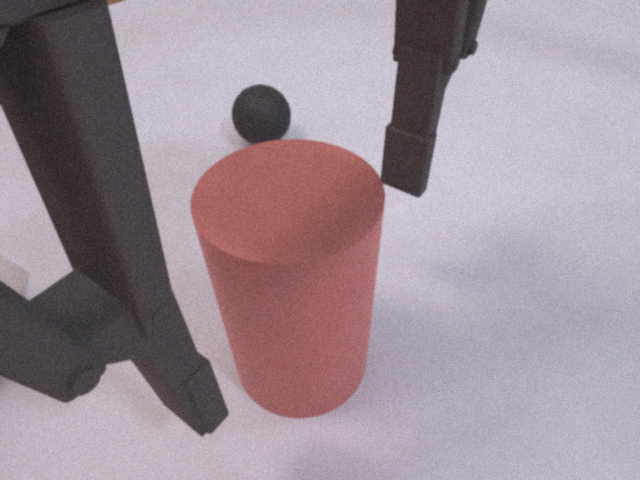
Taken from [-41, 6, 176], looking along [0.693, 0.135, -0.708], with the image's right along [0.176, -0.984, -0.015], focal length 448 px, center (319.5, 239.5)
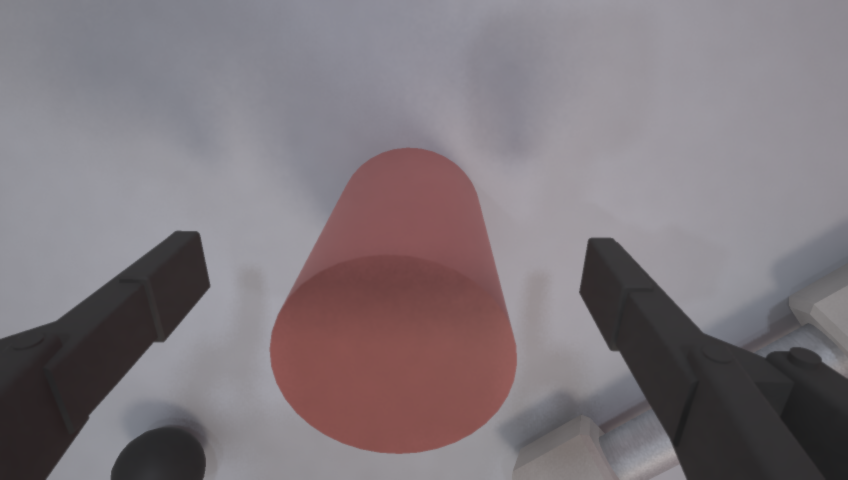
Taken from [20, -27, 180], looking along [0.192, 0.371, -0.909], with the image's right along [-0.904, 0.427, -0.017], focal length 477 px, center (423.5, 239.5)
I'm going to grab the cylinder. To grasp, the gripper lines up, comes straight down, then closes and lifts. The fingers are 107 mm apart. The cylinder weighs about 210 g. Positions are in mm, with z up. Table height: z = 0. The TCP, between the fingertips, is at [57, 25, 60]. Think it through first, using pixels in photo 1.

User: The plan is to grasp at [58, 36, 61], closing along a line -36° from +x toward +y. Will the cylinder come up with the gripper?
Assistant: Open fingertips: [148, 361] and [391, 194]
Their height above the table: 61 mm
Way in: clear.
The fingers overlap it by 31 mm from their tips.
Width at the pads: 57 mm
Once gripped, the pads press on it head-on.
Weight: about 210 g
Center of mass: [296, 289], 1 mm horizontally from the middle of where it's gripped
The pads can hold that.
Answer: Yes
